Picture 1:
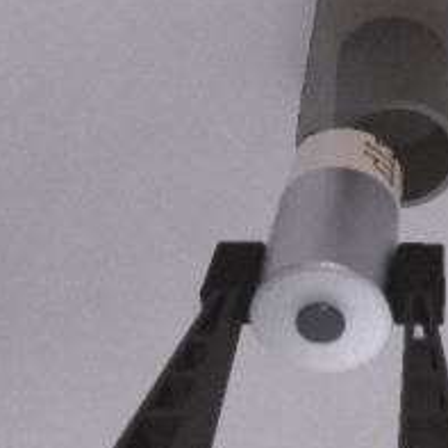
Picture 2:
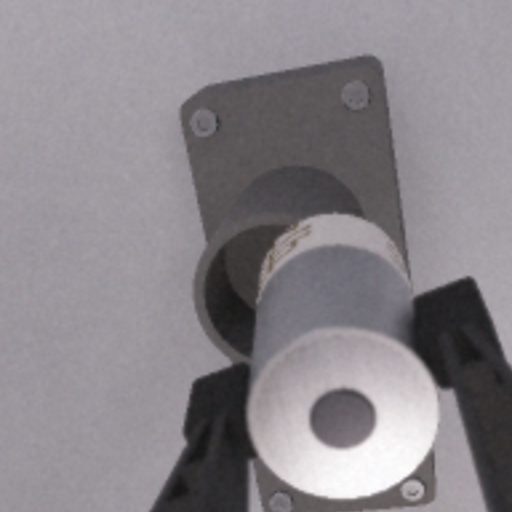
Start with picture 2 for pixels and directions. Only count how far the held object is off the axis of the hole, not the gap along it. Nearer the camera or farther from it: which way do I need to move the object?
Farther from it.

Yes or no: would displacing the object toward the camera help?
No

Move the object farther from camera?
Yes

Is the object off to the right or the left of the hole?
It's off to the right.

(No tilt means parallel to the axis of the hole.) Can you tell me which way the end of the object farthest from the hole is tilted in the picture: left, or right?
Right

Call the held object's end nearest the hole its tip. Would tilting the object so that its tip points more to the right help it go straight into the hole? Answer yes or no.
yes

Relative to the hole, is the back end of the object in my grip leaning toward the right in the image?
Yes

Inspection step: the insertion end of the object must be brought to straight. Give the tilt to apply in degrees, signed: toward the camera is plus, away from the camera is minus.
-2°

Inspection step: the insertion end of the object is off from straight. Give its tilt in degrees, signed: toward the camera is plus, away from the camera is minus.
2°
